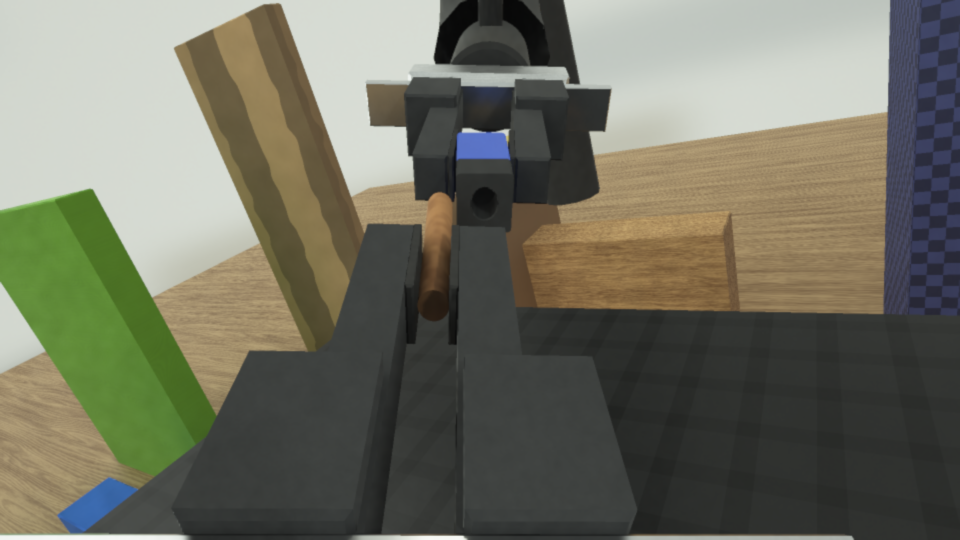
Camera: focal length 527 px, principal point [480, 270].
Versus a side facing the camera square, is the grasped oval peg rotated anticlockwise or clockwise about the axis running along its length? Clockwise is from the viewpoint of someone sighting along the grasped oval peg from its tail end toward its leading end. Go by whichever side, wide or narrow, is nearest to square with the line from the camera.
Anticlockwise

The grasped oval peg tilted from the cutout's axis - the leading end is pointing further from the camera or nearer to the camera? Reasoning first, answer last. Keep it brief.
If it were straight, the grasped oval peg would be seen about 27° from end-on
It's seen about 33° from end-on
Its tail end leans 33 - 27 = 6° further from the camera, so its leading end points nearer to the camera
Answer: Nearer

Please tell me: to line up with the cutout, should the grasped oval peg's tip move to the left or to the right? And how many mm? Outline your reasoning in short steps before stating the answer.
Leading end at [440, 207], cutout at [484, 204]
Gap along the axis ≈ 3.9 mm
Pushed straight in, it lands at [440, 201]
Its miss has a component of 43.9 px to the left
Scale that way ≈ 3.21 px/mm
Offset = 43.9 / 3.21 = 13.7 mm
Answer: 13.7 mm right
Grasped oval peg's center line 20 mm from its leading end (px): [437, 247]
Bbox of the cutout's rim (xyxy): [471, 188, 497, 219]
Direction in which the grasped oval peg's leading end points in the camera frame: [-0.02, -0.64, 0.76]
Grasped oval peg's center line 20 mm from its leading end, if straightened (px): [437, 240]
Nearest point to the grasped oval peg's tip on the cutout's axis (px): [484, 209]
